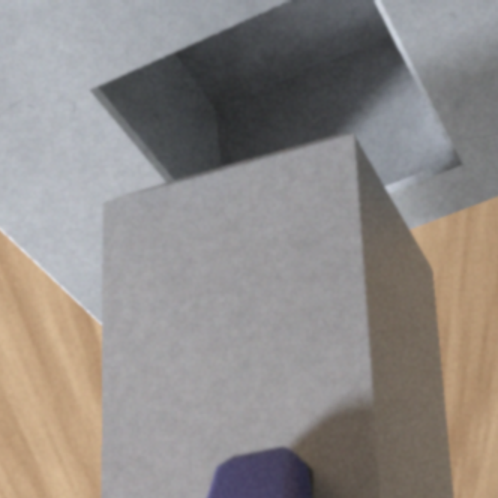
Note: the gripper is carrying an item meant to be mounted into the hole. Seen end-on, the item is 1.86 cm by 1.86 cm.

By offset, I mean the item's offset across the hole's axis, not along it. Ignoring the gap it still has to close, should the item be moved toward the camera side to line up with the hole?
No
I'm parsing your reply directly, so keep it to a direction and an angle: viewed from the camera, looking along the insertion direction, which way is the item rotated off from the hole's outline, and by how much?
clockwise 3°
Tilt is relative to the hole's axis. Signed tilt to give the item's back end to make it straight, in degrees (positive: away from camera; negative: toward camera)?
-7°
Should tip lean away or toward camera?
away
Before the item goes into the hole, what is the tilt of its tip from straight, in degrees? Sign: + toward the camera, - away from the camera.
+7°
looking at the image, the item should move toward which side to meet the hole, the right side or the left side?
the right side
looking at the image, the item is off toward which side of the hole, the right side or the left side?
the left side
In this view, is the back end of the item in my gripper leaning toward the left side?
Yes
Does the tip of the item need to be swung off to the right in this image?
No.
